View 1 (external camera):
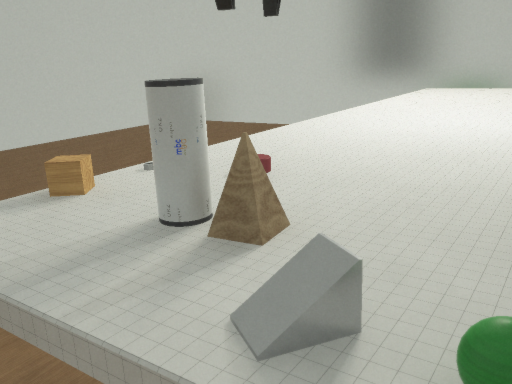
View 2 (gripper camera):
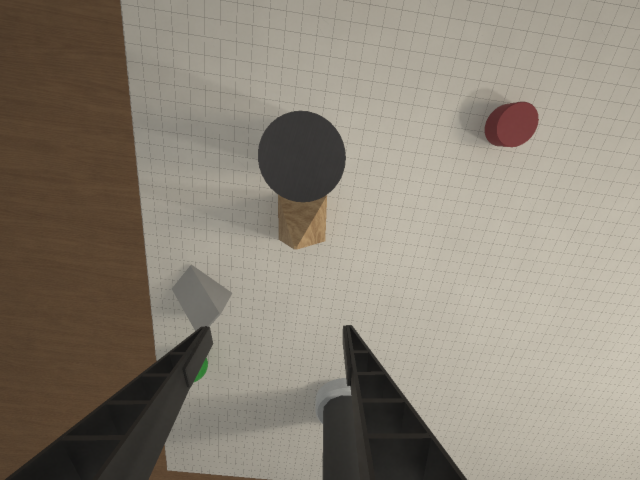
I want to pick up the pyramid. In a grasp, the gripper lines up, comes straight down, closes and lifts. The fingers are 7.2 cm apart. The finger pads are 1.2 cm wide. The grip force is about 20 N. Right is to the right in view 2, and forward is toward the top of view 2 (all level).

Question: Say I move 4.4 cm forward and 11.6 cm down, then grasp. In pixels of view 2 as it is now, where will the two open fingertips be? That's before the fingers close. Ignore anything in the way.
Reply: [253, 205] and [334, 204]

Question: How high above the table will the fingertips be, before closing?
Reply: 6.8 cm

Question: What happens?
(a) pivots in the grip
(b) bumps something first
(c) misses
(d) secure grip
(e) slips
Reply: c

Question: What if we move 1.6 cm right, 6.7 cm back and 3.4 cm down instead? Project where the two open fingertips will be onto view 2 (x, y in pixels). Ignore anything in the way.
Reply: [262, 376] and [358, 375]

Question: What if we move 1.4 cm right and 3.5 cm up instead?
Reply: [214, 390] and [381, 388]
